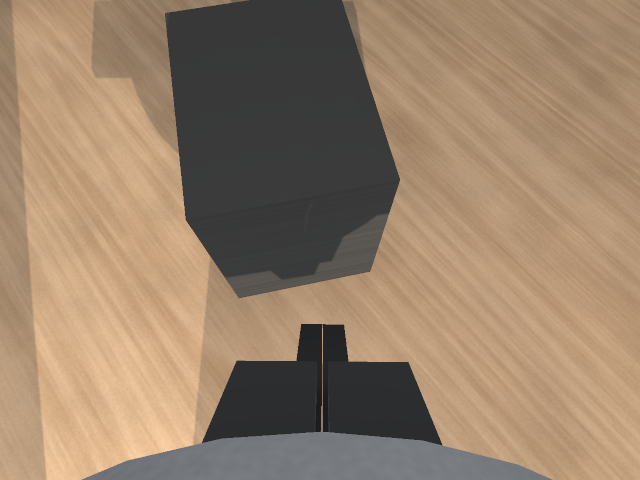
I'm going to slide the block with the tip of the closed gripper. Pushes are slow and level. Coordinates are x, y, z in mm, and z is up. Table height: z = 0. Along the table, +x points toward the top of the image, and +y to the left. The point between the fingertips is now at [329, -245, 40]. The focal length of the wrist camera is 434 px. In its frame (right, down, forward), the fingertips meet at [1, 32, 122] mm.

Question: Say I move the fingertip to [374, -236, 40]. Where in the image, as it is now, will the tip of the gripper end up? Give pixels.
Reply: [294, 210]

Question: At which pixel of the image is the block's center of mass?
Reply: [282, 160]

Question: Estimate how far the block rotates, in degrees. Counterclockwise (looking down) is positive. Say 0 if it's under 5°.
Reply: 0

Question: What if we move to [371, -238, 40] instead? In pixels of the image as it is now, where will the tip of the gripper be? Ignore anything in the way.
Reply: [299, 220]

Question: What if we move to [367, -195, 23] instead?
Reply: [181, 251]

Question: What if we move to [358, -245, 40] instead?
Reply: [322, 258]

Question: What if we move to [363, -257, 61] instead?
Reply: [369, 215]

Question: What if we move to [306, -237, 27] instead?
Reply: [296, 444]
